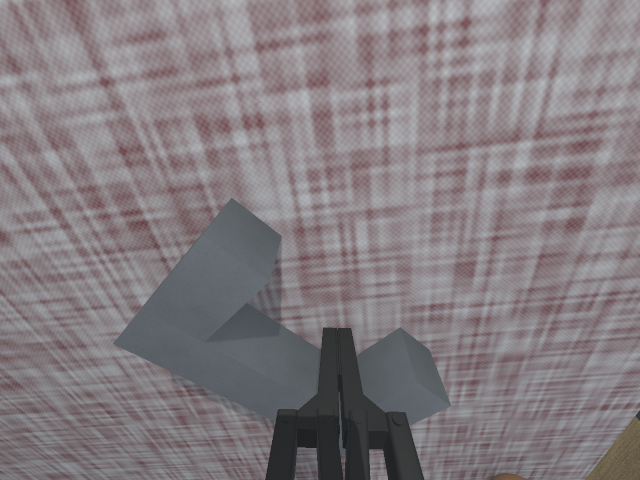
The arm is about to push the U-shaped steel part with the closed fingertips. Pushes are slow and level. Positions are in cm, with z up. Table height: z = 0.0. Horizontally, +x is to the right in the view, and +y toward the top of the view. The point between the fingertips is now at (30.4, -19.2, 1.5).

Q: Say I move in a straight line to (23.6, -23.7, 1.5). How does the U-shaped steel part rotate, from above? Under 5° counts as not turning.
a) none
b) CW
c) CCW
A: b

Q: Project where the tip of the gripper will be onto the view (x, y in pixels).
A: (225, 386)

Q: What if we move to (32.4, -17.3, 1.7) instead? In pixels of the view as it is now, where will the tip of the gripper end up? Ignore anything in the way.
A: (379, 314)

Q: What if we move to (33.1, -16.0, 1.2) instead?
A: (395, 287)
